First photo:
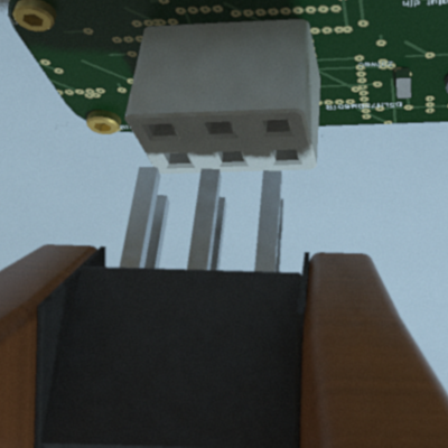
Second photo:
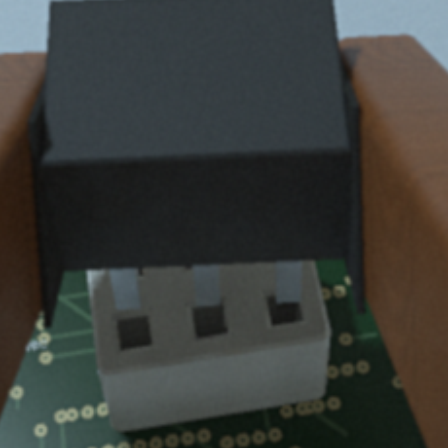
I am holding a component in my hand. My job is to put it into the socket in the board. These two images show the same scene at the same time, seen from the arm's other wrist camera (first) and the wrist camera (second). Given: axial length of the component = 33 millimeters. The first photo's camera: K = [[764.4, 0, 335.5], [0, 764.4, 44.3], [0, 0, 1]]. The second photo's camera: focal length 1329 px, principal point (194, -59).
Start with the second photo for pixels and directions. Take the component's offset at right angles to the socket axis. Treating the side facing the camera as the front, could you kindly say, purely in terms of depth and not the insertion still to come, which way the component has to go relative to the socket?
Toward the back
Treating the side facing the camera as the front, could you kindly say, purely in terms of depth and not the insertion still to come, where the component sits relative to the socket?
In front of it
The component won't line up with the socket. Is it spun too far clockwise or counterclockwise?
It's spun 7° too far clockwise.
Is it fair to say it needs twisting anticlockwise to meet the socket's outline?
Yes
